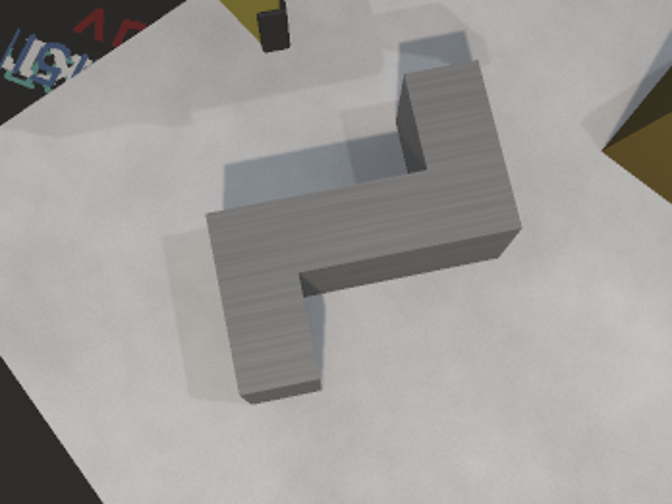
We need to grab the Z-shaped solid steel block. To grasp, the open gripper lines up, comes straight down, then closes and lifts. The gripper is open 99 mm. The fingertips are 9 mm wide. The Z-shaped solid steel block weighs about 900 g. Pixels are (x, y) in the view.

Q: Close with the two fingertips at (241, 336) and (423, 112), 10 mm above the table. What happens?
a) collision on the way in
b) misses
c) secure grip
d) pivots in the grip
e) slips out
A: a
